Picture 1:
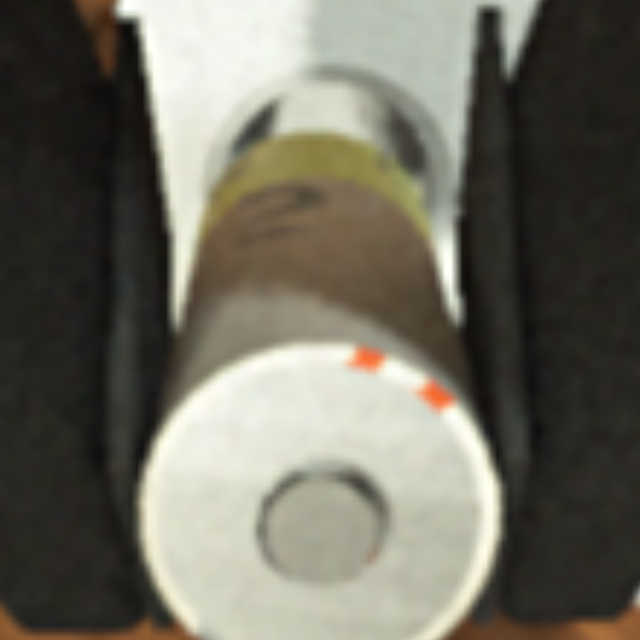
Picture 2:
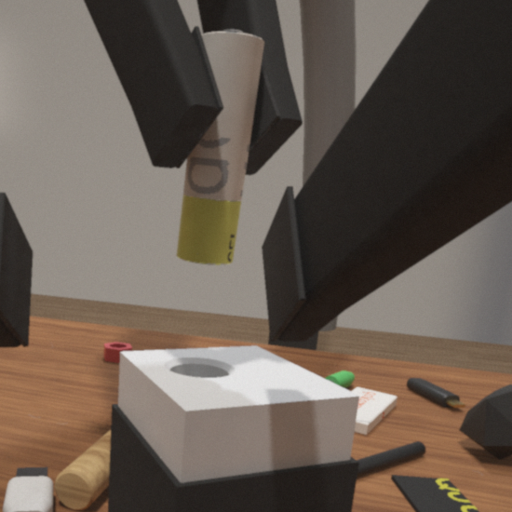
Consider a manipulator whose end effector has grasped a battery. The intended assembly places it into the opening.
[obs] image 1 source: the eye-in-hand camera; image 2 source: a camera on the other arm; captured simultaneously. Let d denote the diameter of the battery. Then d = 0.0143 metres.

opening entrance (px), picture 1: [329, 191]
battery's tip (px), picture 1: [314, 243]
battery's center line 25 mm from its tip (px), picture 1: [316, 352]
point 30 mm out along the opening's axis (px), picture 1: [335, 241]
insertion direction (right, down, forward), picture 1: [-0.01, -0.28, 0.96]
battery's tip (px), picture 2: [204, 259]
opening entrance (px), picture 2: [199, 367]
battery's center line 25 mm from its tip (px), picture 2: [217, 155]
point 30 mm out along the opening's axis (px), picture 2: [208, 253]
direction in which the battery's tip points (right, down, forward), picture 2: [-0.09, 0.94, 0.32]
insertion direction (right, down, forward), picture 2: [-0.05, 0.97, 0.24]
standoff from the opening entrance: 28.5 mm
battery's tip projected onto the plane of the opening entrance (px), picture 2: [196, 367]
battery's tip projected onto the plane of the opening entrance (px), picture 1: [311, 195]

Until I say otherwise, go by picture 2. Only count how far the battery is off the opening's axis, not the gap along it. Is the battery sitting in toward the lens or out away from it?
in

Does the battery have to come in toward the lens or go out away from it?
out

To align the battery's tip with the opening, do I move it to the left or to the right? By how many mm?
0.9 mm right

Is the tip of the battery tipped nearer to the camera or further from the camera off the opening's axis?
further

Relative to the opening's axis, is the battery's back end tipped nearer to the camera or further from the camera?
nearer
